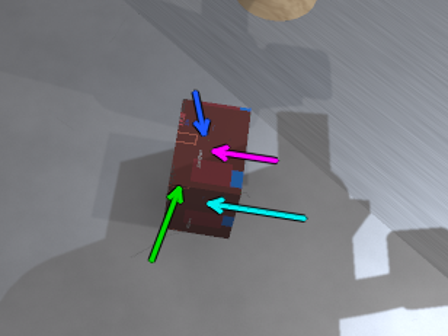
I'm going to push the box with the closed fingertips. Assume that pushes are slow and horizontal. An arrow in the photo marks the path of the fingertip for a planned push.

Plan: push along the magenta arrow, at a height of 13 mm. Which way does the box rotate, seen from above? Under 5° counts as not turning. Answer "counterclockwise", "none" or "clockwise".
counterclockwise
